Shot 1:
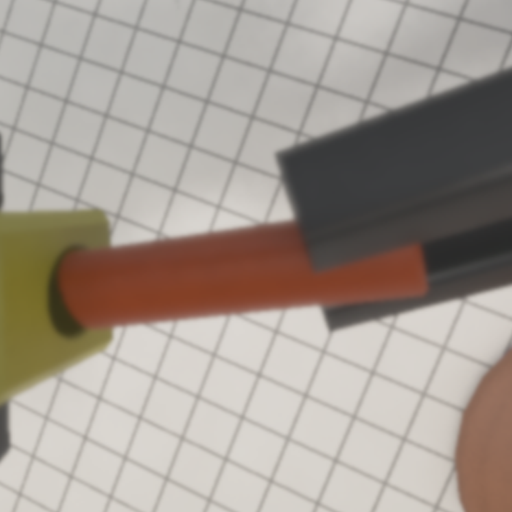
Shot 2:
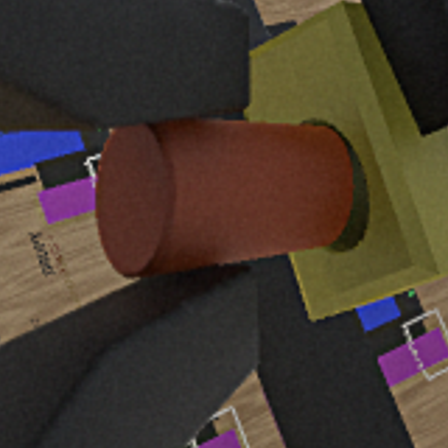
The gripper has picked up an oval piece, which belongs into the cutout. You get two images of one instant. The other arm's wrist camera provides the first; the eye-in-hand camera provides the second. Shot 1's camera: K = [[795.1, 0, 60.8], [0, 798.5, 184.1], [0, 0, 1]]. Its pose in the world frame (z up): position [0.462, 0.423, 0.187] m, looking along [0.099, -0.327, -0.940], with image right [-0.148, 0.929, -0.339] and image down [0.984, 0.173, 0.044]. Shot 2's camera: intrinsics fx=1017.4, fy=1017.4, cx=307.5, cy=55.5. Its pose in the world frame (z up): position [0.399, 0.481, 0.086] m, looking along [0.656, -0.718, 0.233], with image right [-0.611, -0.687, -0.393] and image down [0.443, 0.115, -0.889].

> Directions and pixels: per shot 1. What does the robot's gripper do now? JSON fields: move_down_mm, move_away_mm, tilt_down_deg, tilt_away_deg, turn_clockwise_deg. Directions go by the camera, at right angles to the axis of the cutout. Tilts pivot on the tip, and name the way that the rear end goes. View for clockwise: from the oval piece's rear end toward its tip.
{"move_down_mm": -0.1, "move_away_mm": 0.0, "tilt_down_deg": 8, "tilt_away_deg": 0, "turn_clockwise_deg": -22}
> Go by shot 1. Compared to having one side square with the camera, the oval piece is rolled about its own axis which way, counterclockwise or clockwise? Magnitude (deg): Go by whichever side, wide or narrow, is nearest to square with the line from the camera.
18 degrees clockwise
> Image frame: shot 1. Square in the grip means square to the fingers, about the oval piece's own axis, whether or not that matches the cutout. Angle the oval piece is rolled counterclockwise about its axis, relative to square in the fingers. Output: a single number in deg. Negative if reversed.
-1
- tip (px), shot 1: (81, 291)
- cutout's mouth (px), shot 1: (76, 291)
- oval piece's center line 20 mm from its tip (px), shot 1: (254, 269)
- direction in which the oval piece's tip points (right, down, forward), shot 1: [-0.91, 0.17, 0.39]
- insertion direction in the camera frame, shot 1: [-0.91, 0.04, 0.41]
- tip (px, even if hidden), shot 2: (322, 186)
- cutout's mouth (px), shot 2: (326, 185)
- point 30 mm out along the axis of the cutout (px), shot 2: (145, 206)
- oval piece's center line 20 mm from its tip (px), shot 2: (231, 190)
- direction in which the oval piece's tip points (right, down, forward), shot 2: [0.46, 0.09, 0.88]
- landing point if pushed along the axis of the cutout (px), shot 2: (325, 185)
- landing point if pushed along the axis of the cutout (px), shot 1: (76, 291)
